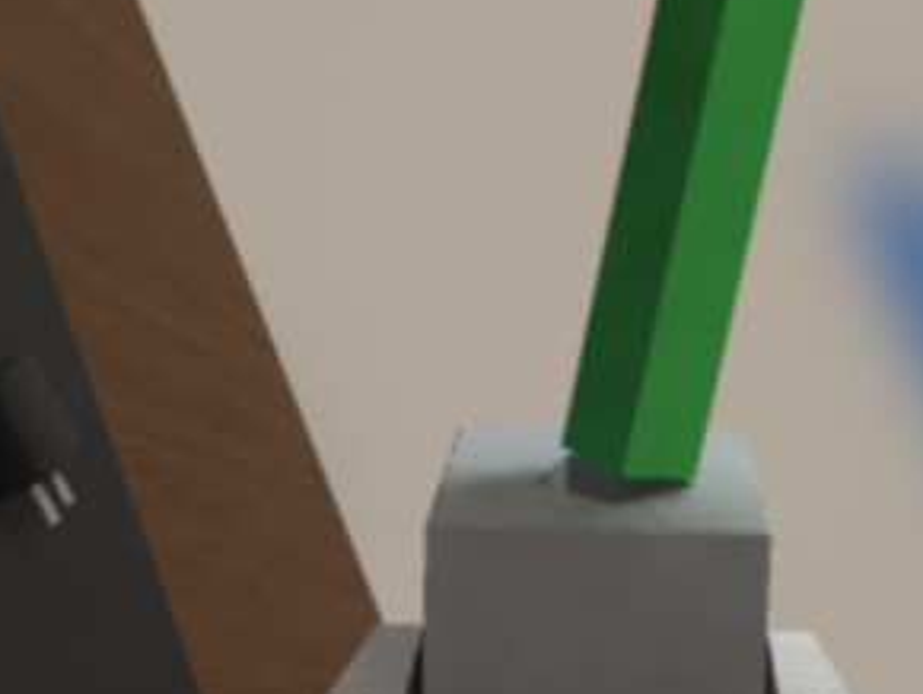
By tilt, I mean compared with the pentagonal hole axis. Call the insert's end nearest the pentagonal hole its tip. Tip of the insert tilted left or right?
Left
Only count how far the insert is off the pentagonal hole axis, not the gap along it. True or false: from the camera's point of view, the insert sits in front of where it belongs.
True
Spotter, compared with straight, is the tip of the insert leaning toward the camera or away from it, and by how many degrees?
Toward the camera, 2°
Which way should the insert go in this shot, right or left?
It should go left.
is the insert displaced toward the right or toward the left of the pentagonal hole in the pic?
toward the right
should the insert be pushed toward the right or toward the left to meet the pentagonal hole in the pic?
toward the left
